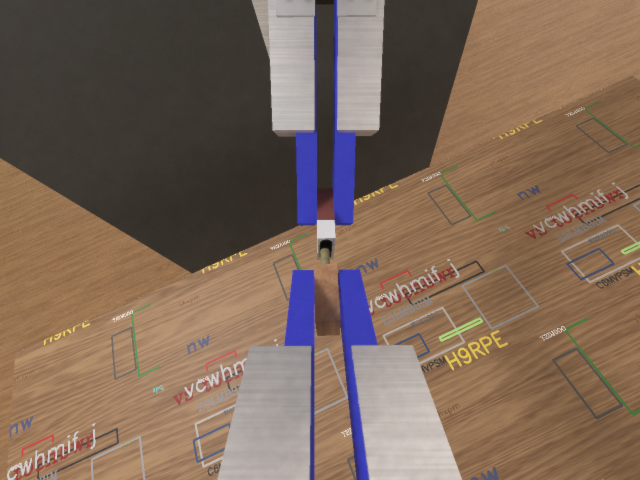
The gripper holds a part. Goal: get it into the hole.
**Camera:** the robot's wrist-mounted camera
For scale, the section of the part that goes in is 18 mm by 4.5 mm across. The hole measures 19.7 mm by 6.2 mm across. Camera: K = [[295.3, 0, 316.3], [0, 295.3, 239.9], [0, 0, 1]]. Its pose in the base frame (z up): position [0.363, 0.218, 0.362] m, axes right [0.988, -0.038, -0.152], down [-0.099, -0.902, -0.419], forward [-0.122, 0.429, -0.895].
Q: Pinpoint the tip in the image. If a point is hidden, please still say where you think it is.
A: (325, 257)
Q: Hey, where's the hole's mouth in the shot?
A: (325, 249)
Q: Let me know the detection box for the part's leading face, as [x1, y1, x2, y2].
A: [320, 248, 329, 265]
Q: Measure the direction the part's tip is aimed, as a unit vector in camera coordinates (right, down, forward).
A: [-0.02, -0.83, 0.56]
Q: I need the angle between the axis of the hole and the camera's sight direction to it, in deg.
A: 60°
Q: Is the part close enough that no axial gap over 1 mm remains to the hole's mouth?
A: No
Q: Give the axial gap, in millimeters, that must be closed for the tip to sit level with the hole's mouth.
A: 4.2 mm
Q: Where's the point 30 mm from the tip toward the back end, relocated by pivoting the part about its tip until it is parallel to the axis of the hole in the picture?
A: (326, 316)
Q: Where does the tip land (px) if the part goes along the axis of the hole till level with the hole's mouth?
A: (324, 250)
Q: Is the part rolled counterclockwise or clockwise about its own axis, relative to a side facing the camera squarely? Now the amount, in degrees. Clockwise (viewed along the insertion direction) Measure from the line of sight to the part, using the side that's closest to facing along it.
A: 0°
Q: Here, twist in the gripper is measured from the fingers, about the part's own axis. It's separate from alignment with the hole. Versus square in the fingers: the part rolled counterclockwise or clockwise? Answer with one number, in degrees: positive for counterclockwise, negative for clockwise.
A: 3
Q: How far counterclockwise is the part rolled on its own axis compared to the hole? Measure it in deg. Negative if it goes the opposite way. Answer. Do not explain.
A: 3
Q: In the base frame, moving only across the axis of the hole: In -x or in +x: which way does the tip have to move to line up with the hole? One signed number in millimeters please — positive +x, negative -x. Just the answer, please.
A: 0.5
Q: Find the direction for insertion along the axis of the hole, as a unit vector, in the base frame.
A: [0.01, 0.99, -0.12]
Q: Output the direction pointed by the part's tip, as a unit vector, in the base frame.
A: [-0.01, 0.99, -0.15]
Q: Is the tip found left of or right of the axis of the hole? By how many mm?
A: Left, 0.4 mm
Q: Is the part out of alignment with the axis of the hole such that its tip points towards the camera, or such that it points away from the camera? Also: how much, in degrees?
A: Away, 2°
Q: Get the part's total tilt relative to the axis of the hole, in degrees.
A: 2°
